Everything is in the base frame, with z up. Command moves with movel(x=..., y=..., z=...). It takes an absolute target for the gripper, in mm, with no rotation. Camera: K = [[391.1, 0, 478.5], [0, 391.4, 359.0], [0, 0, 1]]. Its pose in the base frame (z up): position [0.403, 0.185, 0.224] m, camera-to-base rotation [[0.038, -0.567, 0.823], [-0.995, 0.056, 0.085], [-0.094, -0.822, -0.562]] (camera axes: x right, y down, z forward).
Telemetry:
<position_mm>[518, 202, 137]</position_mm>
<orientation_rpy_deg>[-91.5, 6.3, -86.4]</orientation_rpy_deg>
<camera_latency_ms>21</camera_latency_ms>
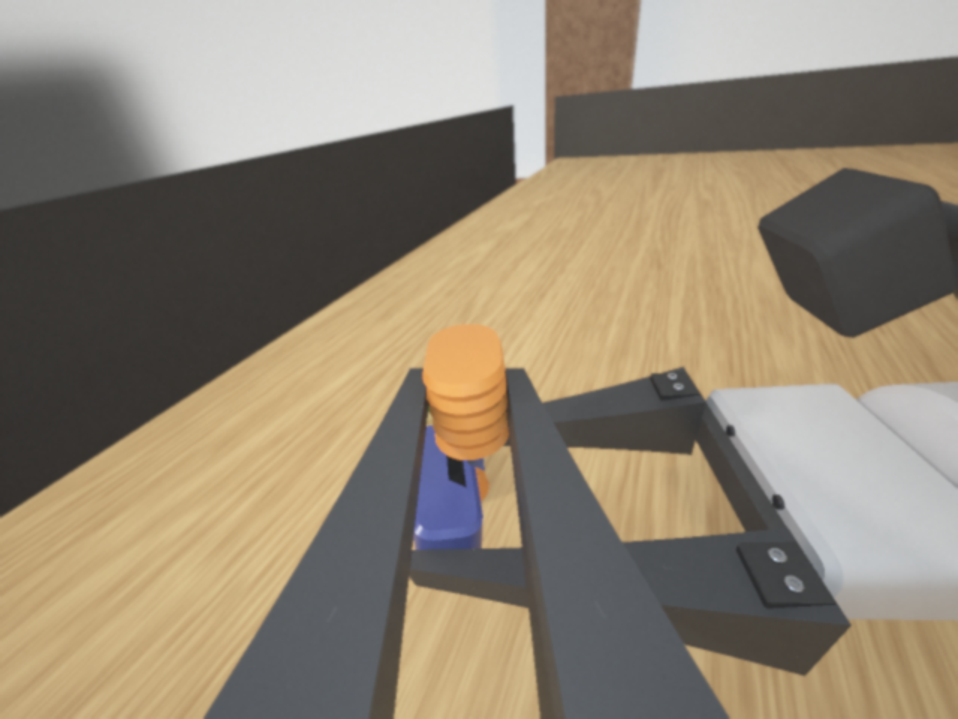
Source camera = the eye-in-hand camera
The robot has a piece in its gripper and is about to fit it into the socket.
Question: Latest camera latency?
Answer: 21 ms

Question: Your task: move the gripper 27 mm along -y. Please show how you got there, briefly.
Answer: Now at [518, 202, 137]
Move by [0, -27, 0]
x: 518 + 0 = 518
y: 202 - 27 = 175
z: 137 + 0 = 137
=> movel(x=518, y=175, z=137)
